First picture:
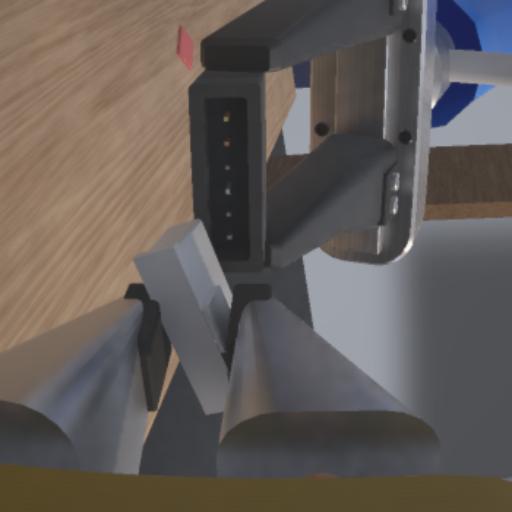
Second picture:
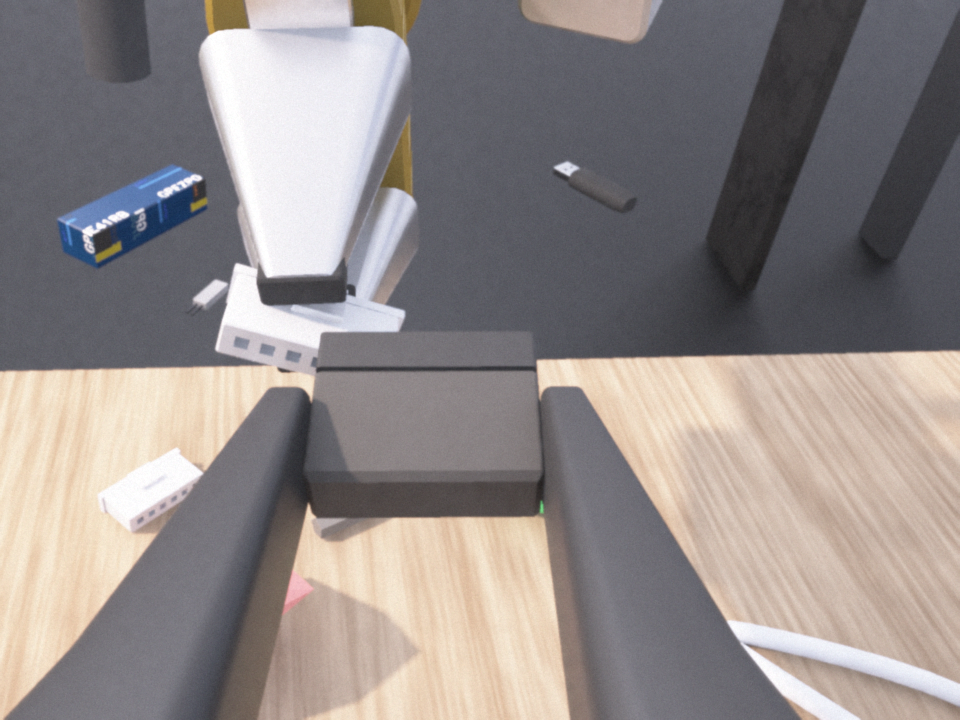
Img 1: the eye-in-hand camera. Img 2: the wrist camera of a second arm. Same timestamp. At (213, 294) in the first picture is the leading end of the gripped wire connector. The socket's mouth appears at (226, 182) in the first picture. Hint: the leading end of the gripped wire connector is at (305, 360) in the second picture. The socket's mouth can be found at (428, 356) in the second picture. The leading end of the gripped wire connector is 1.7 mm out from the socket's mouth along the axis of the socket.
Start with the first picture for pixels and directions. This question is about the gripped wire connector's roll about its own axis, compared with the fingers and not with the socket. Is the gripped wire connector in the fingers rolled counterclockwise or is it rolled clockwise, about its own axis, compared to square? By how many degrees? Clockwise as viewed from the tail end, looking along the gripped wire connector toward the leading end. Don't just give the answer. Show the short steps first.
Across its leading end, its midline runs from (183, 222) to (242, 360)
Square in the fingers, that would run from (210, 219) to (217, 361)
So it's rolled about 20° counterclockwise
Answer: Counterclockwise, 20 degrees
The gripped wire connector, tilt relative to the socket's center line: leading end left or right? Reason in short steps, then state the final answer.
Leading end at (213, 294)
10 mm back along its center line: (198, 321)
If it were straight, that would be at (207, 322)
The difference has a component of 8.9 px left
At about 6.12 px/mm, that's 8.9 / 6.12 = 1.5 mm
Its tail end leans asin(1.5 / 10) = 9° that way, so its leading end points right
Answer: Right
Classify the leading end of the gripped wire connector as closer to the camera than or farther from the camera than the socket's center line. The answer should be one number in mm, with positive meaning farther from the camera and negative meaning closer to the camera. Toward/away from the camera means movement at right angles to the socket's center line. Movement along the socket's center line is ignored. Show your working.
The first picture: leading end at (213, 294), socket at (226, 182)
The second picture: leading end at (305, 360), socket at (428, 356)
Let g be the gap along the axis, d the offset away from the first picture's camera, and s the offset to the right in the first picture
s ≈ 2.3 mm
In the first picture it looks 19.6 mm out along the axis: 0.31 g + 0.95 d - 0.03 s = 19.6
In the second picture it looks -1.2 mm out along the axis: 0.76 g - 0.19 d + 0.62 s = -1.2
Solving: g = 1.6 mm, d = 20.2 mm
Answer: 20.2
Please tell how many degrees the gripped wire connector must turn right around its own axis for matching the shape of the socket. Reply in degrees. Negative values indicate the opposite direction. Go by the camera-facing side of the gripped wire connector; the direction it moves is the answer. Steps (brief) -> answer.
Across its leading end, its midline runs from (183, 222) to (242, 360)
Matched to the socket, that would run from (210, 219) to (217, 361)
So it's rolled about 20° left
Answer: 20
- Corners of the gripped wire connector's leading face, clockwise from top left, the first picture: (166, 227), (200, 217), (258, 356), (225, 363)
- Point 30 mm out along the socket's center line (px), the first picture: (207, 254)
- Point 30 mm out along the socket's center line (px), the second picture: (432, 229)
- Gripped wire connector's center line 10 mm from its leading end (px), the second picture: (313, 321)
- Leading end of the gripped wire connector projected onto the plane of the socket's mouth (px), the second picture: (304, 368)
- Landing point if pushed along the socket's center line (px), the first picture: (214, 290)
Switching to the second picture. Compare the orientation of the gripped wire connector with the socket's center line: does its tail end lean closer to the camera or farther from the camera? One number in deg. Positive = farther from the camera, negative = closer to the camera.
8
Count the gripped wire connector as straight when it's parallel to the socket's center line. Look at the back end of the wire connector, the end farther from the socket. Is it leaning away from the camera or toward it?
Away
